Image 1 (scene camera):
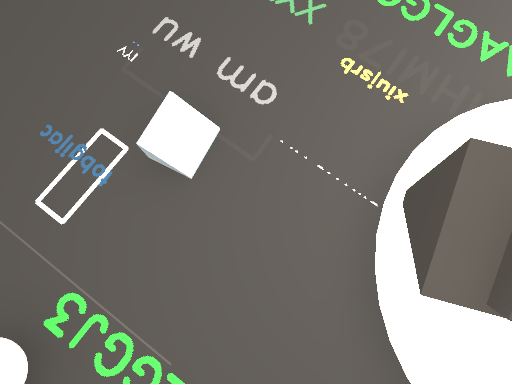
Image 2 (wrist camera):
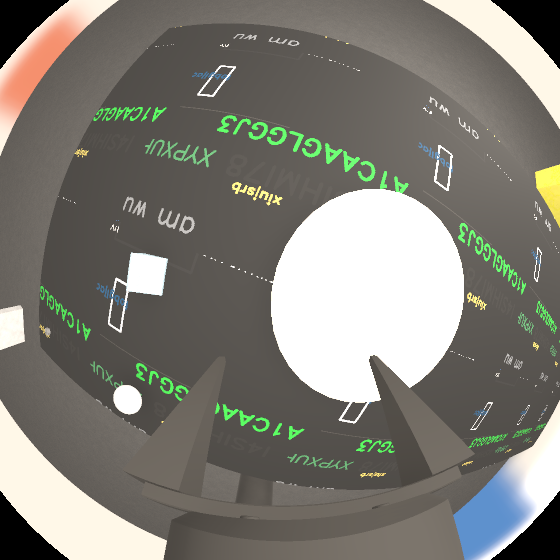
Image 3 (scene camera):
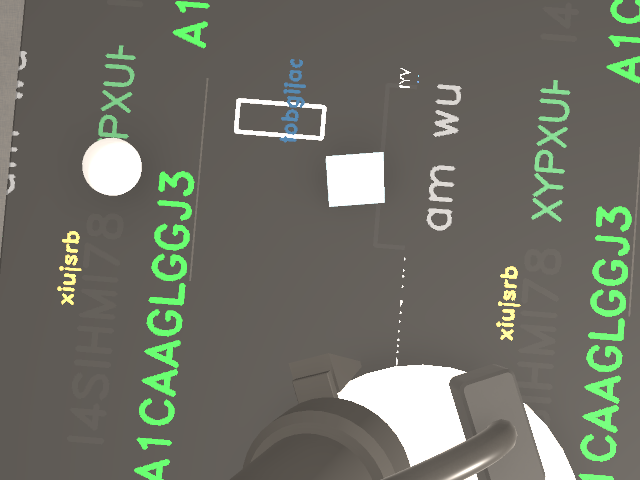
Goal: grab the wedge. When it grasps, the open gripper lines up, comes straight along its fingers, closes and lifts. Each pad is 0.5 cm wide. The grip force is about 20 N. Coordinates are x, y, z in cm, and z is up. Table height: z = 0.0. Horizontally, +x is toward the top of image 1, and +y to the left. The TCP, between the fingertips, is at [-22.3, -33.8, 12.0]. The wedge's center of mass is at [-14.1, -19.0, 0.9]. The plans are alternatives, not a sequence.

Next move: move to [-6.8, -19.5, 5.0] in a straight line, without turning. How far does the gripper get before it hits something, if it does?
All the way

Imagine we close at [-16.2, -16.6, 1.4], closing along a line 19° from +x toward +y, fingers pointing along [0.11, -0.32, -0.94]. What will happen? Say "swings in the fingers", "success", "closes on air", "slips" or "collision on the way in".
closes on air
